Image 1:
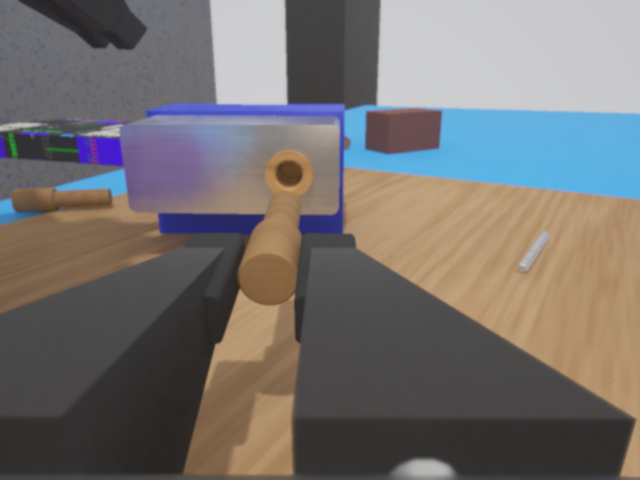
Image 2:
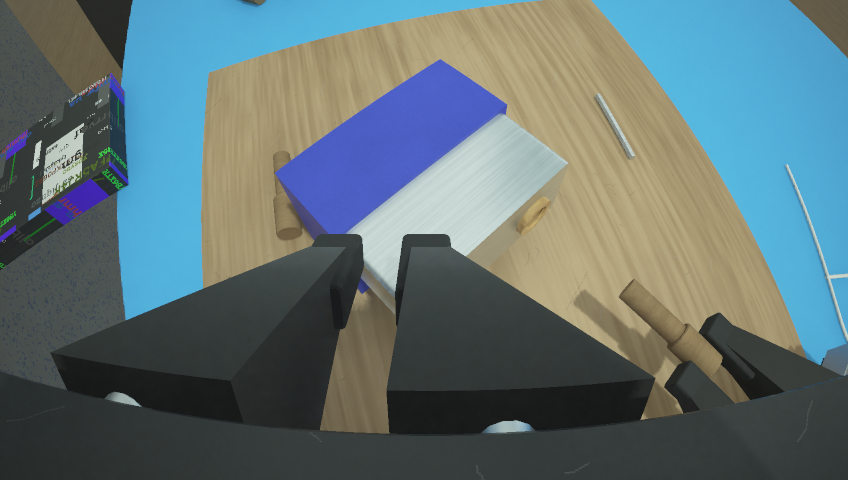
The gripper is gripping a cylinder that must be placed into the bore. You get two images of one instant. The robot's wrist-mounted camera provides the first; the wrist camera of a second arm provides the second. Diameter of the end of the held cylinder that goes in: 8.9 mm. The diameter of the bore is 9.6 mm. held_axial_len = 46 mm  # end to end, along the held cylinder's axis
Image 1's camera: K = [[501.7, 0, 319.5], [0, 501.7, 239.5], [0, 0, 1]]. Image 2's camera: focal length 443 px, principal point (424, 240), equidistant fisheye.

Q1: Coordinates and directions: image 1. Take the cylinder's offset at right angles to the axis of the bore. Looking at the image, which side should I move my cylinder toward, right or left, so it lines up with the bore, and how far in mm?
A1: Left, 3.2 mm
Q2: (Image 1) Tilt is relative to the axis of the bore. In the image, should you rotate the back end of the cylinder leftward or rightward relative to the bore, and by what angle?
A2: Leftward, 2°
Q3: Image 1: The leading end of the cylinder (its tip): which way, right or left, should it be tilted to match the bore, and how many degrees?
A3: Right, 2°
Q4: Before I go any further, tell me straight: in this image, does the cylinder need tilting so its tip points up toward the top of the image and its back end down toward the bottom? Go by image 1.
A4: No
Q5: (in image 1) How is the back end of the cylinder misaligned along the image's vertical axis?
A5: Tilted down
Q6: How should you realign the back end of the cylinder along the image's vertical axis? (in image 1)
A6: Tilt it up
